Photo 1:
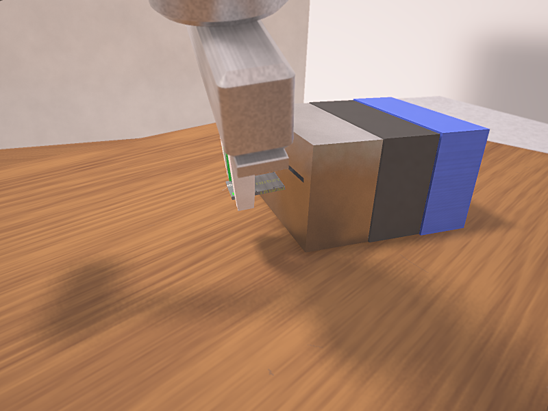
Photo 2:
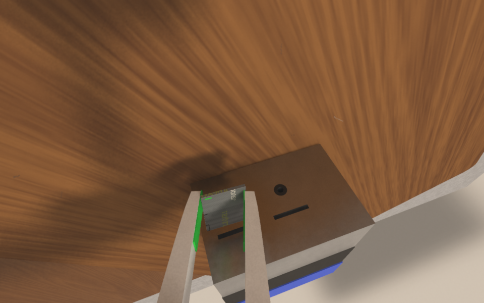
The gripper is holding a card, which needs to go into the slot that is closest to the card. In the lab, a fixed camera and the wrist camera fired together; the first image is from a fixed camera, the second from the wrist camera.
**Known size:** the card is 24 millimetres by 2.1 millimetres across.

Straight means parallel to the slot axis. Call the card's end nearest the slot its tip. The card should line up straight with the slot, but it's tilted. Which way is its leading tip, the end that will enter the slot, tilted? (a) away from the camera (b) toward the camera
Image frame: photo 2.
b

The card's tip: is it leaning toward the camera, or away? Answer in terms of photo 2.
toward

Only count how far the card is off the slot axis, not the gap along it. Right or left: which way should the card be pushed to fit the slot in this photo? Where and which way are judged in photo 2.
It should be pushed to the right.

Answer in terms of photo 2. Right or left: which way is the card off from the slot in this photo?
It's off to the left.

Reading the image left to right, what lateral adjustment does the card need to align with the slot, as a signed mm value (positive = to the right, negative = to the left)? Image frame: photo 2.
+5.3 mm

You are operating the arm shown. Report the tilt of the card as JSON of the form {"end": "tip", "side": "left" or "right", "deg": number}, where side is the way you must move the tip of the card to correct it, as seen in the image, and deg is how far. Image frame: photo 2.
{"end": "tip", "side": "right", "deg": 5}

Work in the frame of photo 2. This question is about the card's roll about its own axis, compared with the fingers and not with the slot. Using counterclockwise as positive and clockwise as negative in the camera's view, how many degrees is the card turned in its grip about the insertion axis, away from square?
+19°
